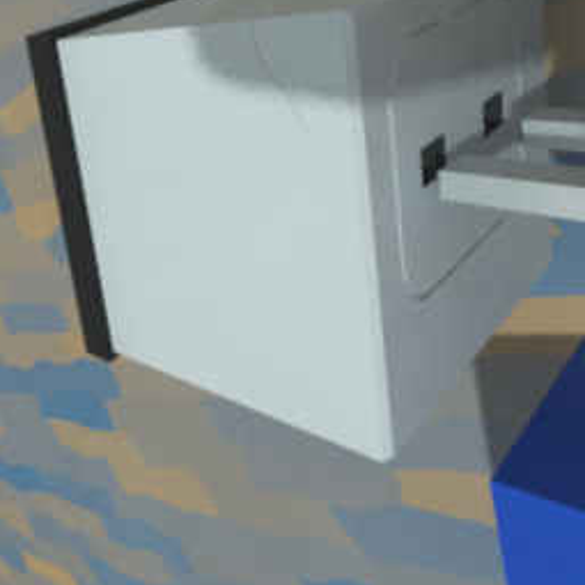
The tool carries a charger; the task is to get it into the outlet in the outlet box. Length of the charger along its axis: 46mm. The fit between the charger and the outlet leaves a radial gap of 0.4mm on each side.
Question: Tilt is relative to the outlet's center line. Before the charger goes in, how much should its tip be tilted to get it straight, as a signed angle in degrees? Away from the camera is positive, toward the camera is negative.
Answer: -5°
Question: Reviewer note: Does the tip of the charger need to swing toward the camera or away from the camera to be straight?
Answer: The tip needs to swing 5° toward the camera.
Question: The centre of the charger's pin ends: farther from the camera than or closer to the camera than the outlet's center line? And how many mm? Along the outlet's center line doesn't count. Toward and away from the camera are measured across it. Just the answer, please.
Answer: closer, 0.7 mm
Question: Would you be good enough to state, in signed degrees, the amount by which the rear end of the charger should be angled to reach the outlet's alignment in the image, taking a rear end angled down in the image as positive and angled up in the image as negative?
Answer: -3°
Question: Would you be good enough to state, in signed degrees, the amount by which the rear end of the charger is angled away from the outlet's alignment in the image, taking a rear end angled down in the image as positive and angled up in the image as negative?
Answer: +3°
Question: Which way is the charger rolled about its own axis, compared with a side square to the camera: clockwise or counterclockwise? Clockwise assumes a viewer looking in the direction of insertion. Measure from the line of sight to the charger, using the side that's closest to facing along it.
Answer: counterclockwise
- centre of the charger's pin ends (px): [489, 150]
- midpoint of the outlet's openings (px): [465, 135]
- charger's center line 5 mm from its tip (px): [540, 154]
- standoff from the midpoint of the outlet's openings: 2.8 mm
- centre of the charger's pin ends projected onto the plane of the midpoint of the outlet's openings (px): [462, 148]
